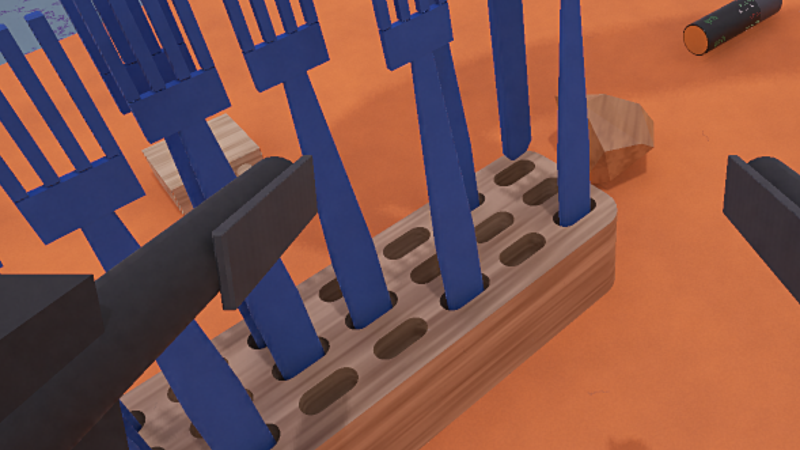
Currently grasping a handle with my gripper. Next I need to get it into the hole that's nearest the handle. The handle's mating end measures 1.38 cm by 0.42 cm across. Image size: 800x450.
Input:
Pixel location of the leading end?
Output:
[518, 154]

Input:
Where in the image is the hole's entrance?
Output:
[514, 172]

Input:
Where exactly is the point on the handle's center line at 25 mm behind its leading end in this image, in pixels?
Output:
[513, 98]

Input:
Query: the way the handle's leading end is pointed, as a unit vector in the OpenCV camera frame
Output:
[0.06, 0.74, 0.67]

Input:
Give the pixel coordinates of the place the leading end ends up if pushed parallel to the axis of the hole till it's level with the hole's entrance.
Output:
[519, 172]

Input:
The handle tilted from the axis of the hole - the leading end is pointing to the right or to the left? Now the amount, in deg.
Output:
0°

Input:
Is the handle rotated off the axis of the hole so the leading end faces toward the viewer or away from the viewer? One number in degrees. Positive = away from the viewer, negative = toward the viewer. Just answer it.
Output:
0

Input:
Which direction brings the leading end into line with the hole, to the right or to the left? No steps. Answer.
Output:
left

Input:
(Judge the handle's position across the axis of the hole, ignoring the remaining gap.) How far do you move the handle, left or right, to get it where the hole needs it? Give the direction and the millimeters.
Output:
2.0 mm left
